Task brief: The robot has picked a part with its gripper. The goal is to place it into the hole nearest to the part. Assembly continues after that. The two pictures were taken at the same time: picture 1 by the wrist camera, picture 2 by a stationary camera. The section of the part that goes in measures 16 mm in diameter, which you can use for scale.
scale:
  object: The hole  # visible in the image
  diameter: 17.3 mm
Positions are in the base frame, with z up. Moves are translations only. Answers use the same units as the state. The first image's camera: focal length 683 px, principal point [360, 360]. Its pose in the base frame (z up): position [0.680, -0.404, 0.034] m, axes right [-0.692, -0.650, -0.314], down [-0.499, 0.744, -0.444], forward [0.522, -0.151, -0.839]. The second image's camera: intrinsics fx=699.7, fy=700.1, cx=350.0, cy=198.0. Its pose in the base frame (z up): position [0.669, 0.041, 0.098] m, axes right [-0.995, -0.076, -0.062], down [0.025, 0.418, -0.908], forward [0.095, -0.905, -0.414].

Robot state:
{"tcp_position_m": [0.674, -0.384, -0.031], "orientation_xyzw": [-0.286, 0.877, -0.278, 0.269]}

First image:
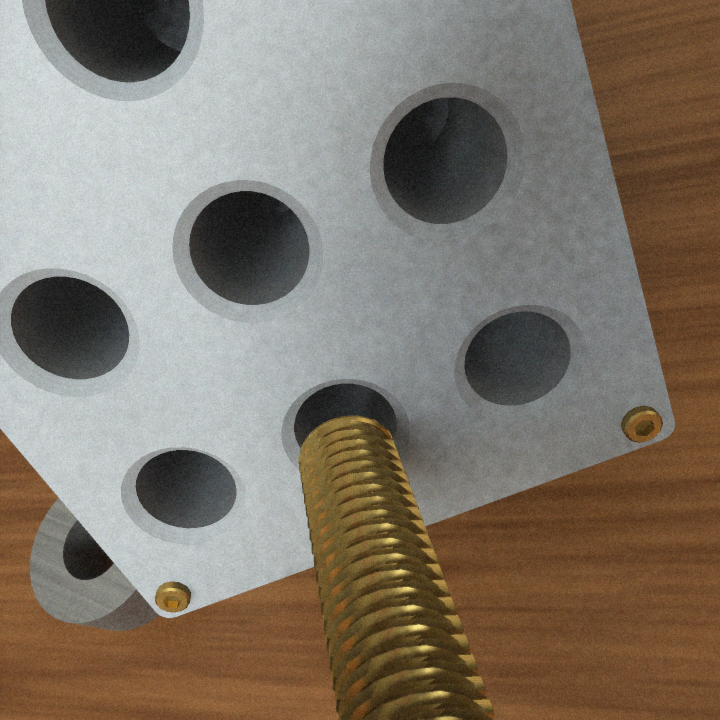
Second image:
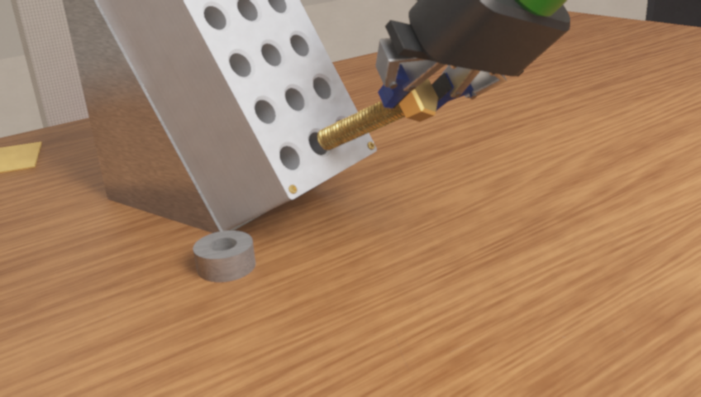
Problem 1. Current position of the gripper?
[0.674, -0.384, -0.031]
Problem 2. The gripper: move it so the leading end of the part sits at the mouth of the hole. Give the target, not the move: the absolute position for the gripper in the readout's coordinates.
[0.678, -0.387, -0.034]
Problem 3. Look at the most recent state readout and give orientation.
[-0.286, 0.877, -0.278, 0.269]
